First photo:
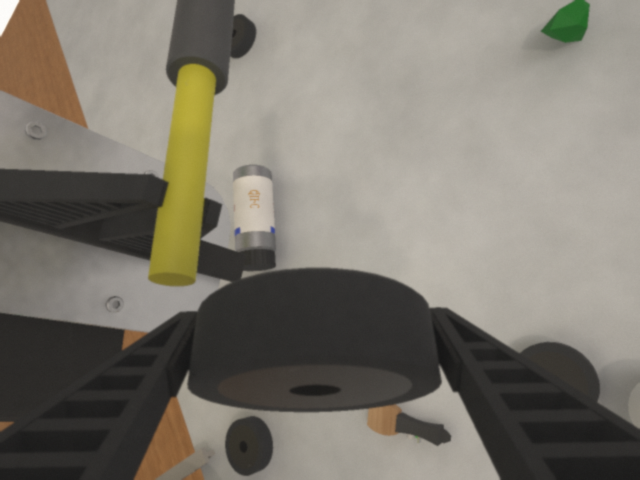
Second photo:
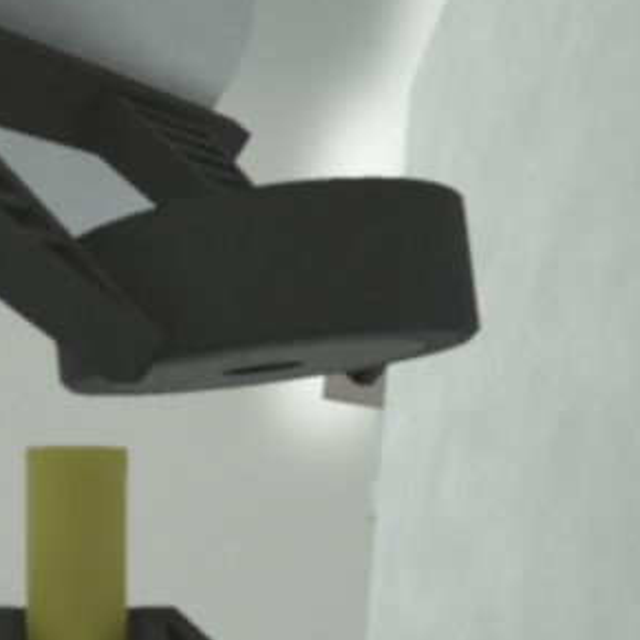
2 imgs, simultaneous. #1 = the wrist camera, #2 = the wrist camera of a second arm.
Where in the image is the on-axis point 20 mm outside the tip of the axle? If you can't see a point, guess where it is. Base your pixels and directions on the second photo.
x=76, y=197
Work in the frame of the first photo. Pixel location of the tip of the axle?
x=172, y=279
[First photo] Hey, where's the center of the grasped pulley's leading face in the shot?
x=314, y=317
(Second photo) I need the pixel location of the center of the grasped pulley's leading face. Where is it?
x=262, y=368
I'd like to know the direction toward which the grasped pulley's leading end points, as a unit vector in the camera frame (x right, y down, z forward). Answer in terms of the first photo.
[-0.02, -0.84, 0.54]
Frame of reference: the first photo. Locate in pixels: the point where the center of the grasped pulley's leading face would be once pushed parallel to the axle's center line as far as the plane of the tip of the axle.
x=313, y=280
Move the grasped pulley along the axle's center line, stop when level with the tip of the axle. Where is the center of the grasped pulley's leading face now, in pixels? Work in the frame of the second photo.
x=261, y=438
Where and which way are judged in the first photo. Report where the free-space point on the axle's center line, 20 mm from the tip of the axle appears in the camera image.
x=157, y=399
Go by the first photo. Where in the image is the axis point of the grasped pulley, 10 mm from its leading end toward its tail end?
x=314, y=375
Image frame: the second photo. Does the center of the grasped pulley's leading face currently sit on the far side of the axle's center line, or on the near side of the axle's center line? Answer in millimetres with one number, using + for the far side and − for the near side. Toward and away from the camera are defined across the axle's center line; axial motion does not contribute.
19.6
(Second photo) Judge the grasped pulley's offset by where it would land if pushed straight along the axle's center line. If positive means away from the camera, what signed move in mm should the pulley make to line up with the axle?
-19.6 mm
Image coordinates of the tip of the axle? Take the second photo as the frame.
x=76, y=448
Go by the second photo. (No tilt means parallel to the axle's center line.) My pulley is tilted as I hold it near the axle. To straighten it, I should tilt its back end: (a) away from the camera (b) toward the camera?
b
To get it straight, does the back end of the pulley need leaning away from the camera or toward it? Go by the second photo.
Toward the camera
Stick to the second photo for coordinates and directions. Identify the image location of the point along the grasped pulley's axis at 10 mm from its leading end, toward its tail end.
x=250, y=269
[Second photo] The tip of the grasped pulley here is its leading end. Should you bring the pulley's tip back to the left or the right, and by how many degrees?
The left, 7°
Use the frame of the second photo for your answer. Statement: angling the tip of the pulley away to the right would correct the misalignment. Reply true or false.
false
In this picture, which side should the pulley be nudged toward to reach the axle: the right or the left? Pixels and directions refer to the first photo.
It should be nudged toward the left.
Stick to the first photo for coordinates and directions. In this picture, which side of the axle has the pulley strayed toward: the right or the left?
It has strayed toward the right.
